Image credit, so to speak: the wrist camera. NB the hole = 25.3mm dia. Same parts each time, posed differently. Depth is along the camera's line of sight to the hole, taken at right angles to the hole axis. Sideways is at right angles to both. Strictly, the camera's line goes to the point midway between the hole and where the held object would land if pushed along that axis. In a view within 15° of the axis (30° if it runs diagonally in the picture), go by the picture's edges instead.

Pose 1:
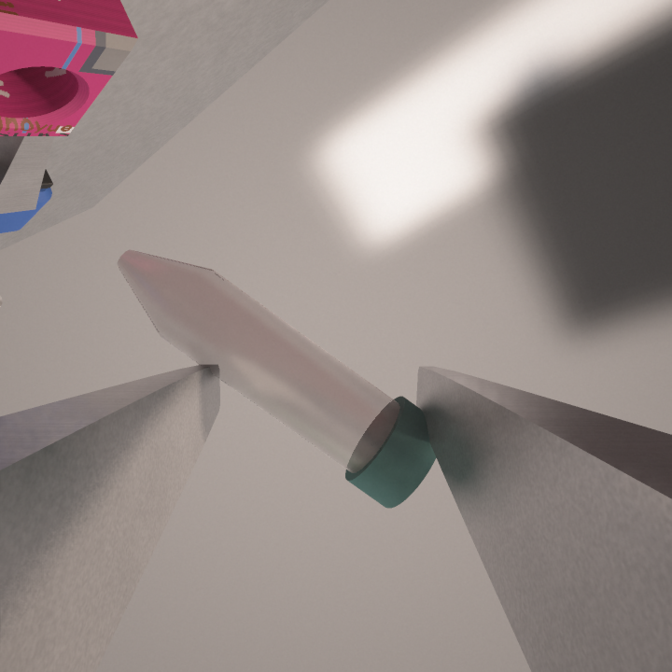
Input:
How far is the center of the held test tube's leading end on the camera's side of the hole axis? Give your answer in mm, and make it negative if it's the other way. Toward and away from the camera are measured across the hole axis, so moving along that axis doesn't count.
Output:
+2.1

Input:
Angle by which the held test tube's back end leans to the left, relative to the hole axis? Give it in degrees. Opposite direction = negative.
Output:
-27

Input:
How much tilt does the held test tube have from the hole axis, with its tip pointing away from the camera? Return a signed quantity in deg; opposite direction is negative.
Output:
+15
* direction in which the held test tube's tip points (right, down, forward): [-0.81, -0.59, -0.04]

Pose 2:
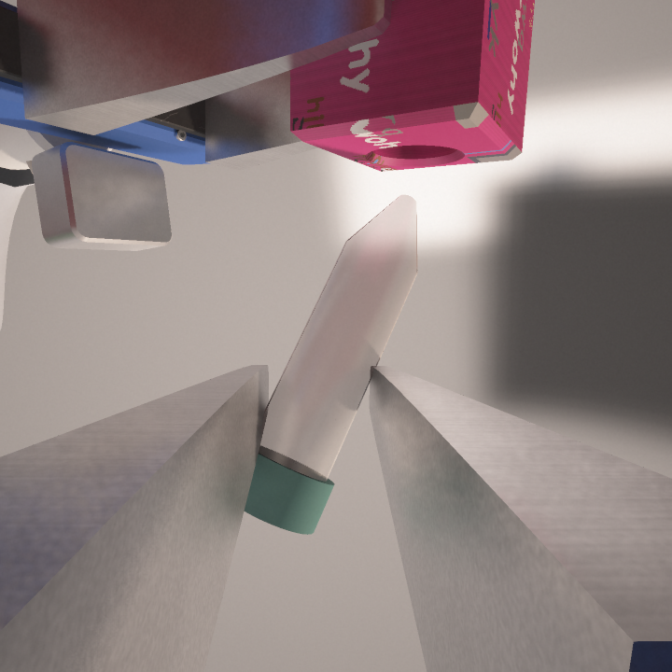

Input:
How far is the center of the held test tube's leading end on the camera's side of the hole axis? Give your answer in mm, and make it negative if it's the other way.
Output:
-6.3

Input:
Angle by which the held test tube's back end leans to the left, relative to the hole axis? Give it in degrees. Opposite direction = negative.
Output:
+20

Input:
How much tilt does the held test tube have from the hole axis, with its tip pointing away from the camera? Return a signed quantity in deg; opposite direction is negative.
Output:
+25
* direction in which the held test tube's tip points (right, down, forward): [0.41, -0.89, 0.19]

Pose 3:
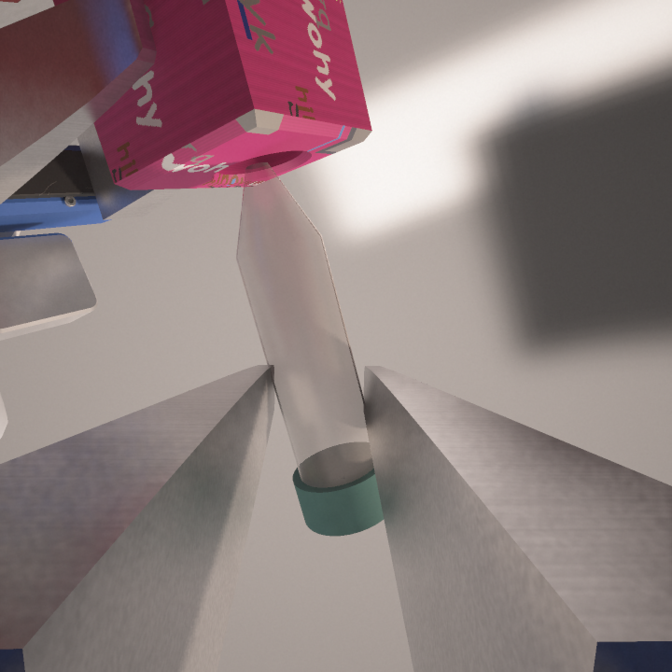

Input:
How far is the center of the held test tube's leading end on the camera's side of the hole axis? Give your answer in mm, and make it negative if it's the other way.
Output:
+9.3

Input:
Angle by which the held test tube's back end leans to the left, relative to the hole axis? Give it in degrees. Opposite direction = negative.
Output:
0

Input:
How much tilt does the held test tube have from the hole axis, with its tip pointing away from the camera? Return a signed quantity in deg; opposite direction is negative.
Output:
0
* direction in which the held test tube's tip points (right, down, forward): [-0.25, -0.95, -0.18]

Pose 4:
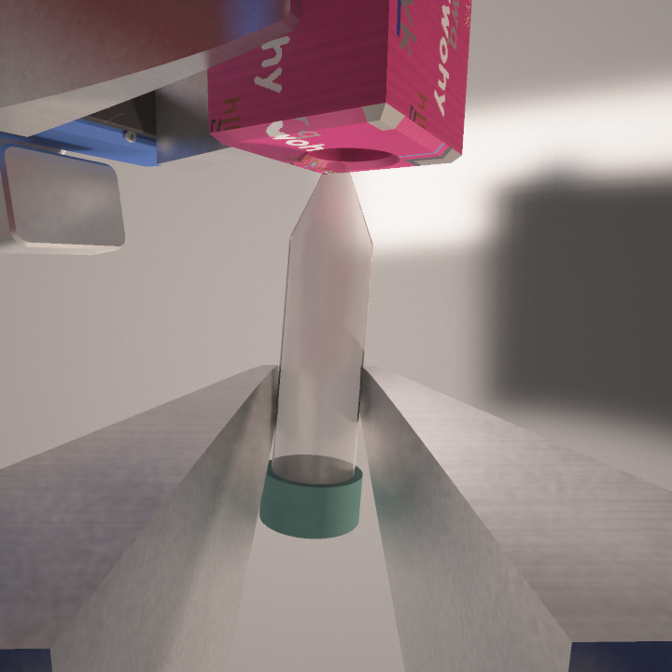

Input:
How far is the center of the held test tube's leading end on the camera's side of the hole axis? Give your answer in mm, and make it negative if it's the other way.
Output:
+0.3

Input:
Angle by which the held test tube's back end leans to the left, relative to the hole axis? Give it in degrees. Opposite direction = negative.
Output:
+4

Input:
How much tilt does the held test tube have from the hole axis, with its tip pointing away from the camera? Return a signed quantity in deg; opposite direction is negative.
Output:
+8
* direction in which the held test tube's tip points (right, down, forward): [0.08, -1.00, -0.03]
